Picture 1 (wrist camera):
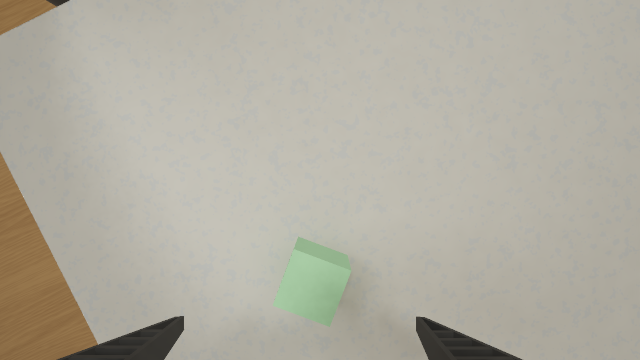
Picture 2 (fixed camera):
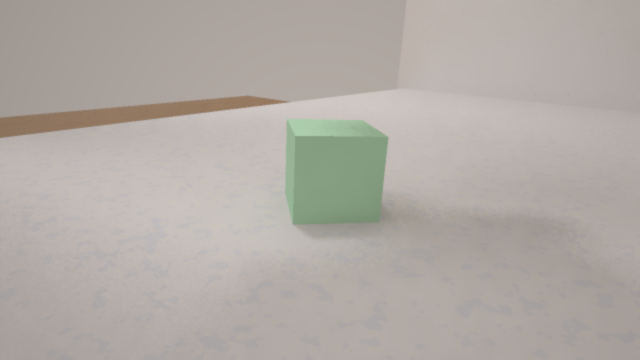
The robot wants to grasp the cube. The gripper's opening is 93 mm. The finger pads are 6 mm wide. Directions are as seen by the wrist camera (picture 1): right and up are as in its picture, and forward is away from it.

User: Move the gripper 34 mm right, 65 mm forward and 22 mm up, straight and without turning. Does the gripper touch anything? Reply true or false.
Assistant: false

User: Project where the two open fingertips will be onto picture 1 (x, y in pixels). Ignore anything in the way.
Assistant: (283, 242) and (444, 242)

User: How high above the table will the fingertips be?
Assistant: 67 mm

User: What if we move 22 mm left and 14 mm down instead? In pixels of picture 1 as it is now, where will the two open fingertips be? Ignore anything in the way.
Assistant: (129, 357) and (361, 358)

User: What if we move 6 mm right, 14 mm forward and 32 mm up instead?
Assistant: (210, 237) and (421, 237)

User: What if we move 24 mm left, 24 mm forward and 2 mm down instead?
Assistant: (152, 307) and (350, 307)
